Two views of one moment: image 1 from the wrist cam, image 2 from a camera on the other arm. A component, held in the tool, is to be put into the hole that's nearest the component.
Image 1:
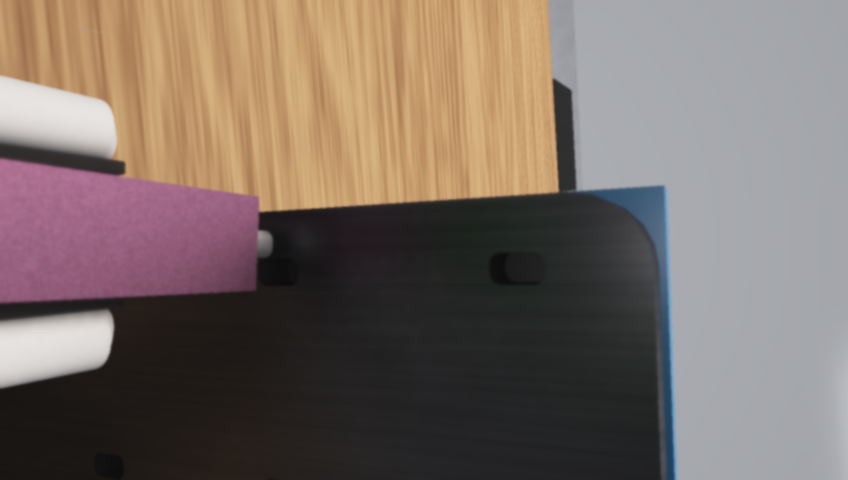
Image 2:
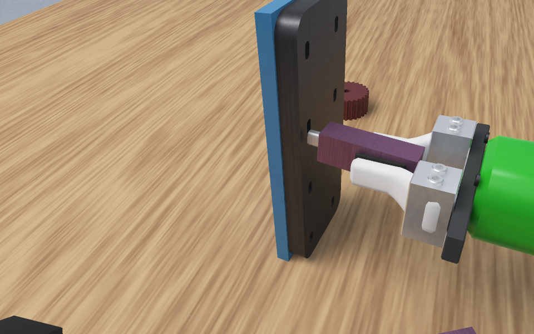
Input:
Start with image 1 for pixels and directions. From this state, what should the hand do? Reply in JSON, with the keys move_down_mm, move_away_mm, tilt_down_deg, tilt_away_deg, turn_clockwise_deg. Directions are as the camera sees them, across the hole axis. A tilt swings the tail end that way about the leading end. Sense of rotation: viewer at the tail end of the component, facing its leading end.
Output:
{"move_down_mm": 4.7, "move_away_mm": -2.7, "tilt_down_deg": 2, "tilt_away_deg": -3, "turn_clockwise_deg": -3}
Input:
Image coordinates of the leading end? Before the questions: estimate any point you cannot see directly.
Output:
(254, 244)
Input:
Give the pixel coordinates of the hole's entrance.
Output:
(277, 272)
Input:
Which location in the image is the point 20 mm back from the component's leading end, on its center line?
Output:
(150, 239)
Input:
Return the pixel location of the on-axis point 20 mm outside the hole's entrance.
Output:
(185, 278)
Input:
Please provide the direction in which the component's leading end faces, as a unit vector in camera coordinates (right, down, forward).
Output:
[0.46, 0.04, 0.89]
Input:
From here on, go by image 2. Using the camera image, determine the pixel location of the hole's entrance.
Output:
(308, 126)
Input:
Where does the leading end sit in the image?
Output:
(309, 136)
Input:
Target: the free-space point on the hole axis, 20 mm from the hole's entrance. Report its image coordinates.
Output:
(346, 134)
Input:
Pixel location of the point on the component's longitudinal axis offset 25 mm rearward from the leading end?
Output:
(356, 150)
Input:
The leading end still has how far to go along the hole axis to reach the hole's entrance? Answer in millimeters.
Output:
2.2 mm
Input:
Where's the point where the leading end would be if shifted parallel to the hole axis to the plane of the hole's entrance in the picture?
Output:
(305, 135)
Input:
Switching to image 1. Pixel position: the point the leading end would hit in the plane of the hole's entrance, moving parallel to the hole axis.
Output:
(263, 244)
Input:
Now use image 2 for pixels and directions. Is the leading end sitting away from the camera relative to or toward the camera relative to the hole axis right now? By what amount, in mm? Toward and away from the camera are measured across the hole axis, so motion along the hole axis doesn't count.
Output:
toward, 2.2 mm
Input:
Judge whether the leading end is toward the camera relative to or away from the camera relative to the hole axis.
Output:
toward
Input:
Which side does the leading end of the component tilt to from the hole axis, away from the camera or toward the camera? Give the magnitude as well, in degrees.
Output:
0°
